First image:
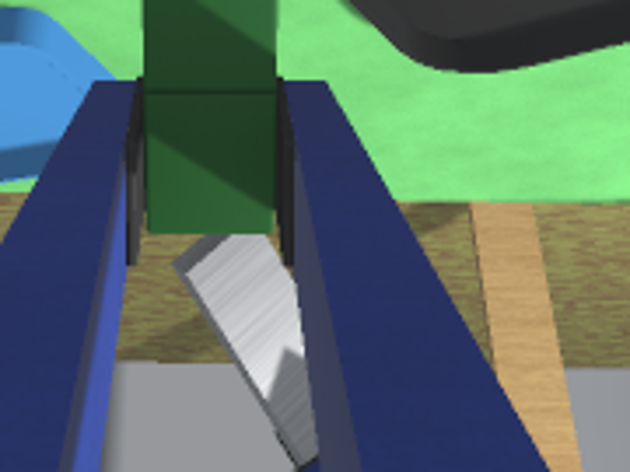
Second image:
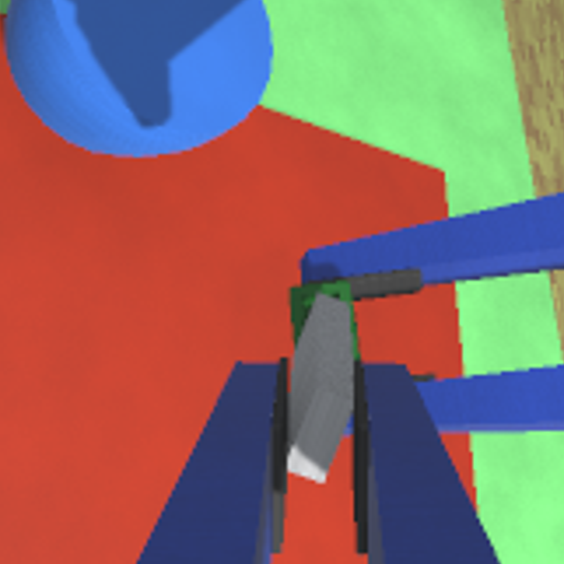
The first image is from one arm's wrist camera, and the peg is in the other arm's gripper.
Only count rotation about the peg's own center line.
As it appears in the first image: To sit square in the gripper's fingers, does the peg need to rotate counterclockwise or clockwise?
Clockwise

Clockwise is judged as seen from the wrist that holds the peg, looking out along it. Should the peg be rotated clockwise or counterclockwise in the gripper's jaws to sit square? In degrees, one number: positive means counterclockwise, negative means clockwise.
20

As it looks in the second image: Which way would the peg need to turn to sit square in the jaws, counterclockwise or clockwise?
Counterclockwise

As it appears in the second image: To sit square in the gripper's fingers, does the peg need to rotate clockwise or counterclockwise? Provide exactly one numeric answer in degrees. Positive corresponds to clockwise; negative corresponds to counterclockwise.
-20
